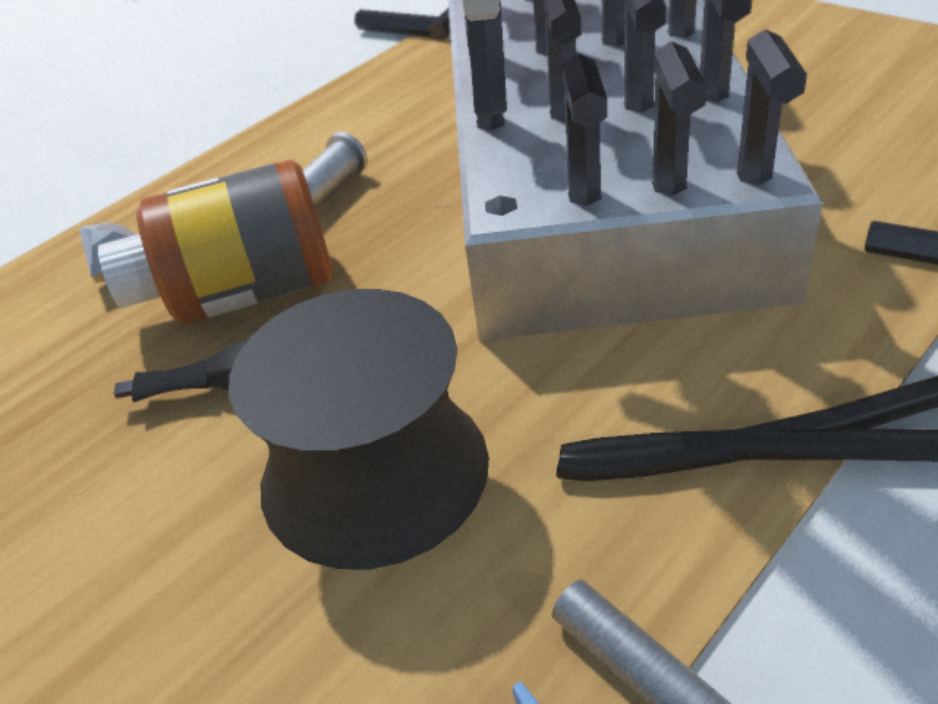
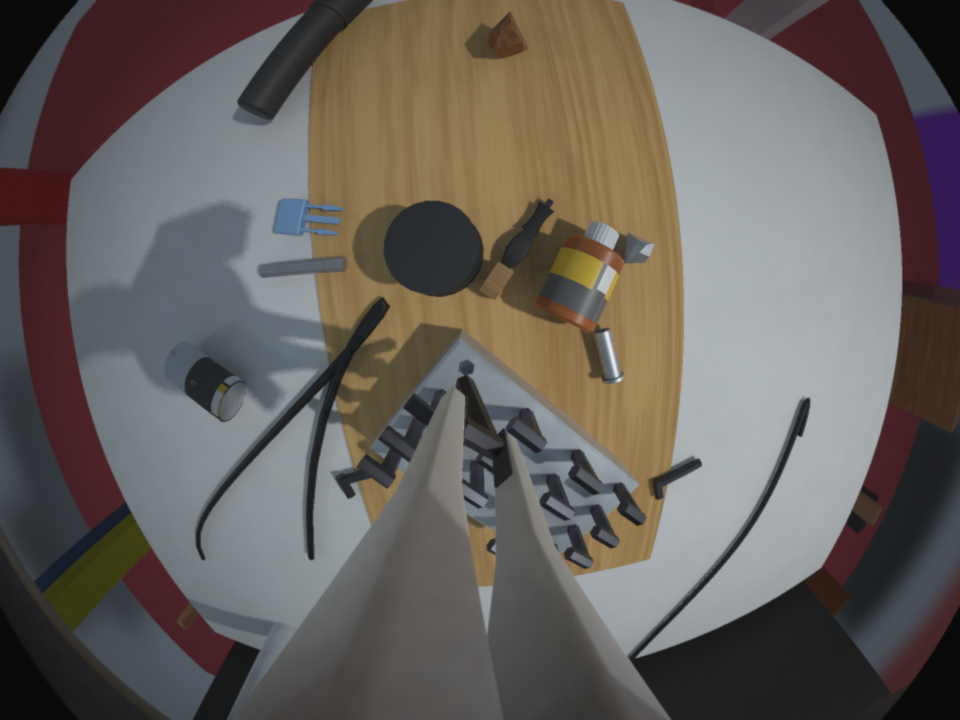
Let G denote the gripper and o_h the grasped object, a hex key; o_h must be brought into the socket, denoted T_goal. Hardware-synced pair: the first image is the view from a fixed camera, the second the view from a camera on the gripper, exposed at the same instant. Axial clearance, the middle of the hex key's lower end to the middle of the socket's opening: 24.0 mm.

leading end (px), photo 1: (490, 112)
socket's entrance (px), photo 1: (500, 205)
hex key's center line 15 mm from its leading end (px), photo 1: (486, 39)
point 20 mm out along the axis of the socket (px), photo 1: (492, 129)
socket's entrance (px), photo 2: (466, 367)
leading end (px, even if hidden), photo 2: (464, 382)
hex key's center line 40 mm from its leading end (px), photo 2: (489, 447)
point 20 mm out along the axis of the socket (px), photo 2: (464, 379)
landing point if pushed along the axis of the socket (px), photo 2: (466, 367)
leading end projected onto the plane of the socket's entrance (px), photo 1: (500, 205)
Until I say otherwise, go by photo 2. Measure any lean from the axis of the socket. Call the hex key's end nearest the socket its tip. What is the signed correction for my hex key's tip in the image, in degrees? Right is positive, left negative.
14°
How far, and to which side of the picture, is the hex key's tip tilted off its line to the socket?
14° to the left
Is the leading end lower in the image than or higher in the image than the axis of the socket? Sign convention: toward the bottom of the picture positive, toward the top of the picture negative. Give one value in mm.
0.0
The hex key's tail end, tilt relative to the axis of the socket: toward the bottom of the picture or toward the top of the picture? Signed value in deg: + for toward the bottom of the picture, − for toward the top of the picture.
15
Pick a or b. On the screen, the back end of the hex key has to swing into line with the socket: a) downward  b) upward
b
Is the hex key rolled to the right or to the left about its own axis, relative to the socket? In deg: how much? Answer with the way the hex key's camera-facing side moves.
right, 3°
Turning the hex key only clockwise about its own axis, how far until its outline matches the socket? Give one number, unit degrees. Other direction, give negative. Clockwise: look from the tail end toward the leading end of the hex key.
-3
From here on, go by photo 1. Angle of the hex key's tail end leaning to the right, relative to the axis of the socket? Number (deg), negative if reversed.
2
